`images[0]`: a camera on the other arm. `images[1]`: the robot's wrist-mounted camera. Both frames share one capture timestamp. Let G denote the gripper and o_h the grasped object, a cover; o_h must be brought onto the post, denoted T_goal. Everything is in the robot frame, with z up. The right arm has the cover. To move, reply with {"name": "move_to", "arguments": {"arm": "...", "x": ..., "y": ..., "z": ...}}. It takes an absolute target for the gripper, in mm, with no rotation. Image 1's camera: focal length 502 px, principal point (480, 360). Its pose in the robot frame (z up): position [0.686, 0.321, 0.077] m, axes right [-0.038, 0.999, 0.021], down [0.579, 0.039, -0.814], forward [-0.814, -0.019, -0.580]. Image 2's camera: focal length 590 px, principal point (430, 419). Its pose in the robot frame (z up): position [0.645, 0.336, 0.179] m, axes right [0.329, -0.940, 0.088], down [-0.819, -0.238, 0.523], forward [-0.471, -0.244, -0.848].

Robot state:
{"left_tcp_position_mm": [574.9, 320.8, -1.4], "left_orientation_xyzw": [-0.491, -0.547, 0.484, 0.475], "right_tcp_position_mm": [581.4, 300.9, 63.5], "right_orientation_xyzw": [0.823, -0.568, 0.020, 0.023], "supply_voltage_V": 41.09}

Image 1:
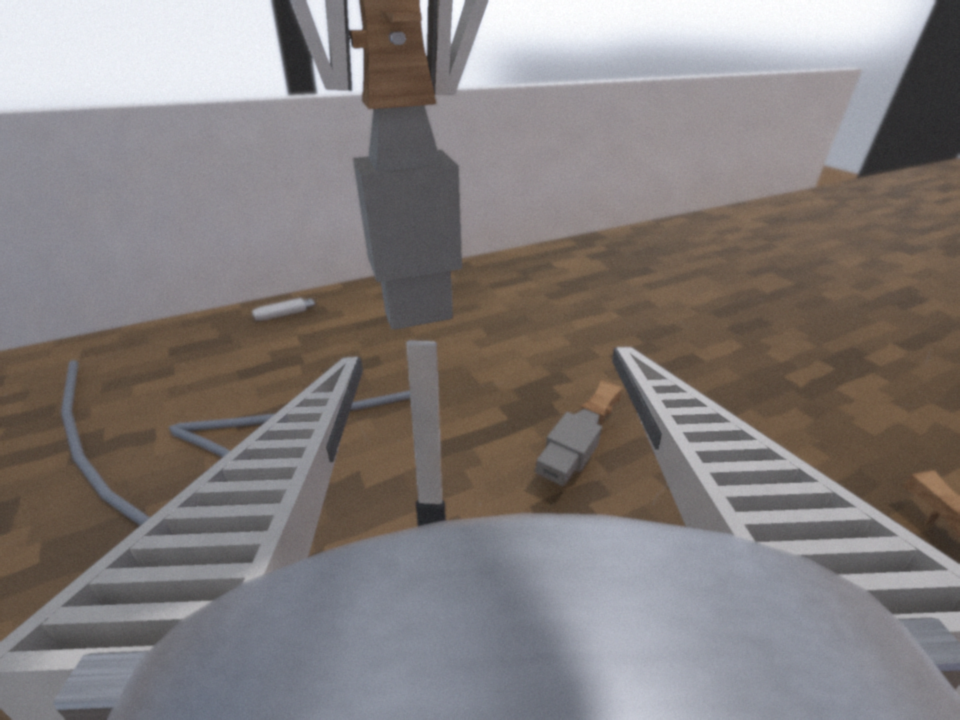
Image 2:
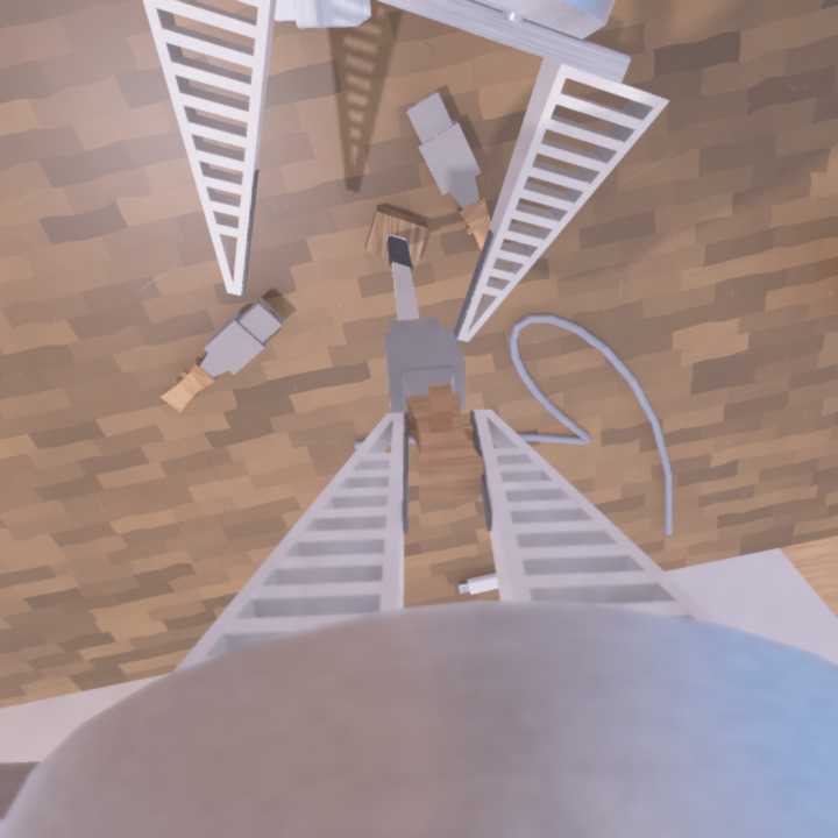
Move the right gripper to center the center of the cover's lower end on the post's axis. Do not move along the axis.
{"name": "move_to", "arguments": {"arm": "right", "x": 579.5, "y": 300.8, "z": 63.5}}
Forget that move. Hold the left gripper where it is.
{"name": "move_to", "arguments": {"arm": "left", "x": 574.9, "y": 320.8, "z": -1.4}}
